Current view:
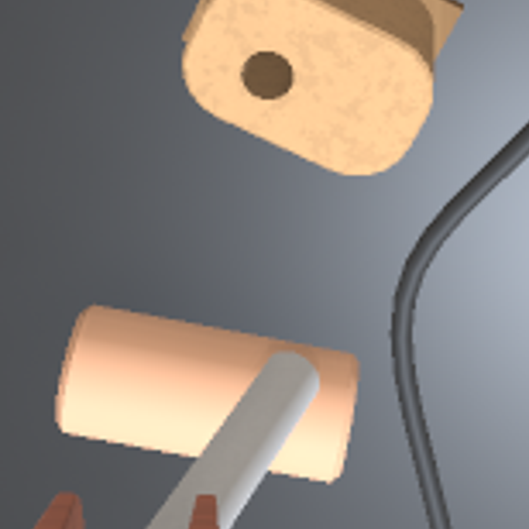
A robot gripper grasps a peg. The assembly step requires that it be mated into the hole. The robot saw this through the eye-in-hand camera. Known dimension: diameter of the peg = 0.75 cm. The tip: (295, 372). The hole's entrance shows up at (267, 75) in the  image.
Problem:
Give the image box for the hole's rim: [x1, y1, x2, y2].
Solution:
[241, 51, 293, 99]

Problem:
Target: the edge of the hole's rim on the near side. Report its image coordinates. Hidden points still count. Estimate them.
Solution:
(272, 51)

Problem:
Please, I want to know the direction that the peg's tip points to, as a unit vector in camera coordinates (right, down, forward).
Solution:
[0.35, -0.37, 0.86]

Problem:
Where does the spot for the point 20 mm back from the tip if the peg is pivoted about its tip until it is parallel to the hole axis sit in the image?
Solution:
(277, 475)

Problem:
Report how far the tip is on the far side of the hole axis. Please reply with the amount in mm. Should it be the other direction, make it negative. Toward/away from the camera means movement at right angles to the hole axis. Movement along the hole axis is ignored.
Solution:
13.5

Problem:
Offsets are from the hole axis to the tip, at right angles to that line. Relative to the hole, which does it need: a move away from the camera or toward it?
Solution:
toward

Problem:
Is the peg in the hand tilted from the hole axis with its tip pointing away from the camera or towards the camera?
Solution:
towards

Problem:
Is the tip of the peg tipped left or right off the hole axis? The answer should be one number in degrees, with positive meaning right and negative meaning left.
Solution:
17

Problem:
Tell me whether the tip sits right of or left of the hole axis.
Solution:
right

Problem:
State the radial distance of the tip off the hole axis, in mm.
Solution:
19.3 mm
